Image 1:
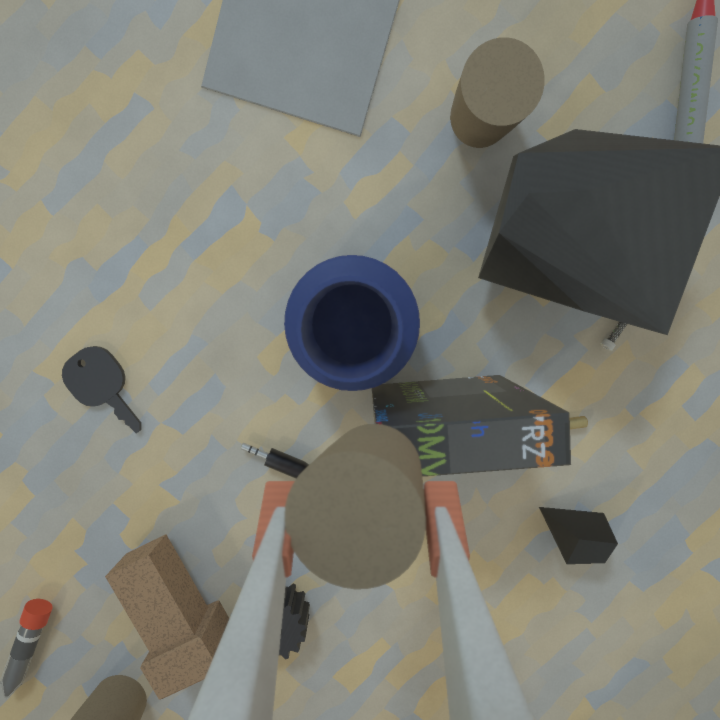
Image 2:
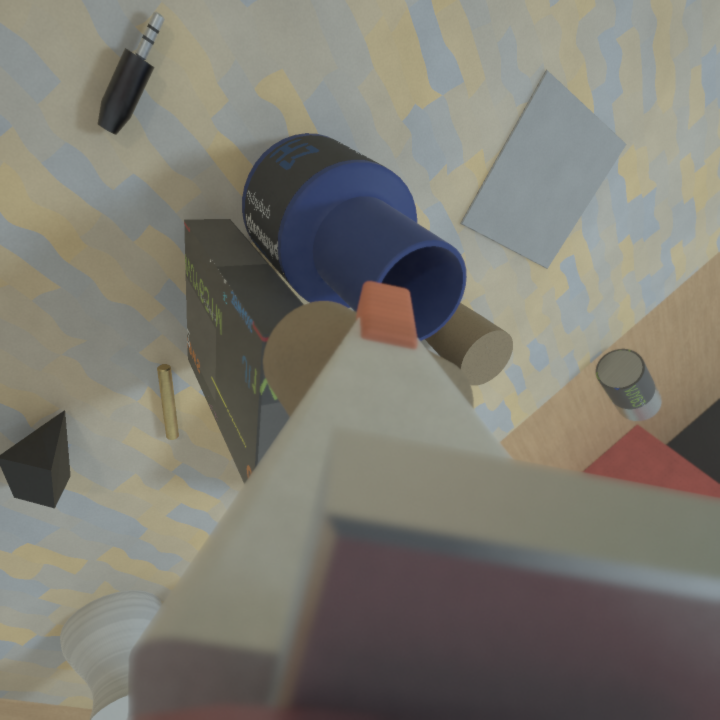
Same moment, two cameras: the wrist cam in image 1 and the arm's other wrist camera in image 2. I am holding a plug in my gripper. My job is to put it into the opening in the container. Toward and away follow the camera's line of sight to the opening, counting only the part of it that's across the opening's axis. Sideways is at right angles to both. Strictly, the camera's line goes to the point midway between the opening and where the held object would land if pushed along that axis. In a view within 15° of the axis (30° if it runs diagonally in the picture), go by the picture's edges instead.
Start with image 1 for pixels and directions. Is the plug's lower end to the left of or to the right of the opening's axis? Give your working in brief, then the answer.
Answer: Leading end at [374, 469], opening at [349, 330]
Gap along the axis ≈ 16.9 mm
Pushed straight in, it lands at [373, 453]
Its miss has a component of 23.5 px right
Scale that way ≈ 3.07 px/mm
Offset = 23.5 / 3.07 = 7.7 mm
So: Right
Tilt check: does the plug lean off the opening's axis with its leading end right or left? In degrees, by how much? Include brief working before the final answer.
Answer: Leading end at [374, 469]
30 mm back along its center line: [360, 505]
If it were straight, that would be at [377, 507]
The difference has a component of 17.4 px left
At about 4.07 px/mm, that's 17.4 / 4.07 = 4.3 mm
Its back end leans asin(4.3 / 30) = 8° that way, so its leading end points right
So: 8° right
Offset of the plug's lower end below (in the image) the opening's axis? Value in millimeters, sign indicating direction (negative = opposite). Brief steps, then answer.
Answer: Leading end at [374, 469], opening at [349, 330]
Gap along the axis ≈ 16.9 mm
Pushed straight in, it lands at [373, 453]
Its miss has a component of 123.4 px toward the bottom of the picture
Scale that way ≈ 3.03 px/mm
Offset = 123.4 / 3.03 = 40.7 mm
So: 40.7
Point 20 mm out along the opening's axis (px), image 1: [348, 334]
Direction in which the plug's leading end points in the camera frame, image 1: [0.14, -0.11, 0.98]
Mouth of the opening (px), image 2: [420, 295]
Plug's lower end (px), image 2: [316, 354]
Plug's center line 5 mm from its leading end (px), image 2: [325, 362]
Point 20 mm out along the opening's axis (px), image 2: [459, 327]
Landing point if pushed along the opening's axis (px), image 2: [291, 322]
